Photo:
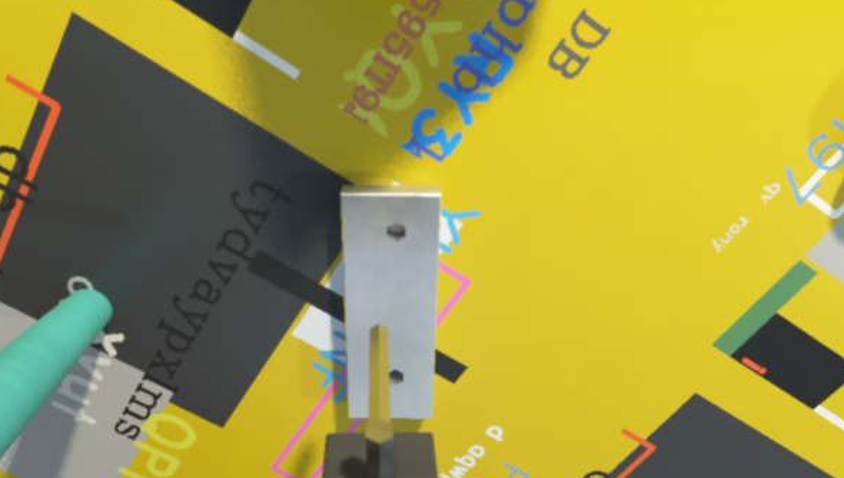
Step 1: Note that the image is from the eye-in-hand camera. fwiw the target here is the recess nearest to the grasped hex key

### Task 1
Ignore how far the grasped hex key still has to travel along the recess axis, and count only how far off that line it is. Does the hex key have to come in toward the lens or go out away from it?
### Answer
in
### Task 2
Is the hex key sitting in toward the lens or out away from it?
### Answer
out
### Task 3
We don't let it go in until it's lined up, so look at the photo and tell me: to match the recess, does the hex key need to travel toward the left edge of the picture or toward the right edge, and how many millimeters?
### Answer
Toward the right edge, 4.2 mm
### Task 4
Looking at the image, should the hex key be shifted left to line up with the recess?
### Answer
No
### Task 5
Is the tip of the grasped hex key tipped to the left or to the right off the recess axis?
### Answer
Left
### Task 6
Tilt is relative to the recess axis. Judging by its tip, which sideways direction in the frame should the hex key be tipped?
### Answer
Right
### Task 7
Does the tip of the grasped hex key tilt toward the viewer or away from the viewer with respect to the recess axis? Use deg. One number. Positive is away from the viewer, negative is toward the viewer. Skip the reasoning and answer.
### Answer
-7
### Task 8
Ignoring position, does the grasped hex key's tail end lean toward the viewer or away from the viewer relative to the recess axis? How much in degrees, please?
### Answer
7° away
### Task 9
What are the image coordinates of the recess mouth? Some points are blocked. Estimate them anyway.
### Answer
(396, 232)
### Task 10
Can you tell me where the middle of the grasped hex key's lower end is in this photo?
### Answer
(378, 331)
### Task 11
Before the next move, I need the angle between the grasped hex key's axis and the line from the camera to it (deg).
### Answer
39
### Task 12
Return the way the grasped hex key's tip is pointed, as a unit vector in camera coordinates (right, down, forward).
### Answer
[-0.01, -0.50, 0.87]
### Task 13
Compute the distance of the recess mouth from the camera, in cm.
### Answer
16.6 cm
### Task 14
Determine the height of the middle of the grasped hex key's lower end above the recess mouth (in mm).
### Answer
27.9
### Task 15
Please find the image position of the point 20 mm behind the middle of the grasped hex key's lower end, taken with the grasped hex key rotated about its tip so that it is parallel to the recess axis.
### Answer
(376, 378)
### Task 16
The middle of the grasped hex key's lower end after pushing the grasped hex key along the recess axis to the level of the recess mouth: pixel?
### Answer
(381, 282)
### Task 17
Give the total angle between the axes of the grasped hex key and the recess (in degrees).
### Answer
7
